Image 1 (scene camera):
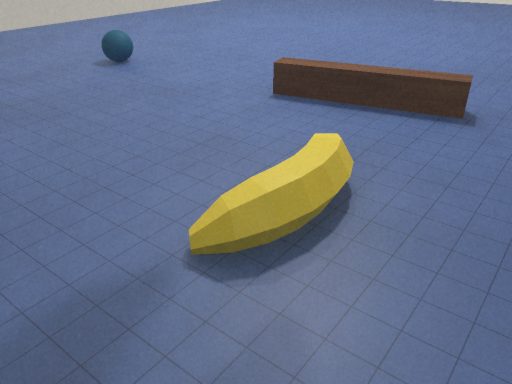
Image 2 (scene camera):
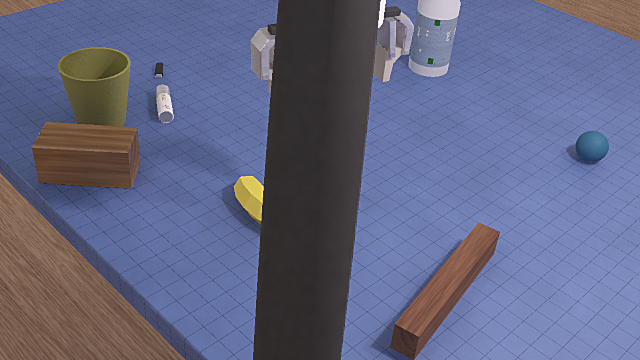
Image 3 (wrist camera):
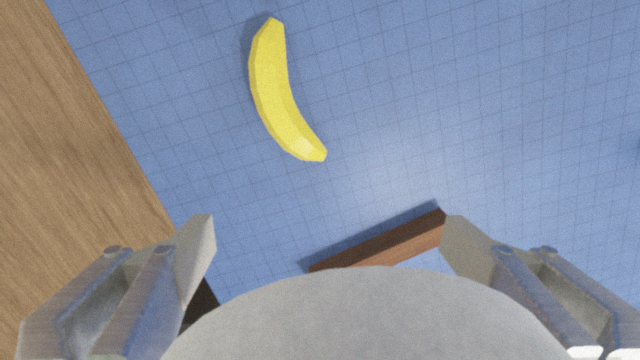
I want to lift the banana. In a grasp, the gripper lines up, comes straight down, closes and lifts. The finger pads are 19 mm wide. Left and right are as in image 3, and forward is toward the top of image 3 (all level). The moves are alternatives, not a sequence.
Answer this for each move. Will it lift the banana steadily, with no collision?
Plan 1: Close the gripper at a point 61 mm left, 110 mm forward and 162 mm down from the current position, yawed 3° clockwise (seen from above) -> No
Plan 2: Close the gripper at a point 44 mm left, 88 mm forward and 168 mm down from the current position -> Yes
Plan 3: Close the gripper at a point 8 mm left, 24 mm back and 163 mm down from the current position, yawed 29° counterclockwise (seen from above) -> No
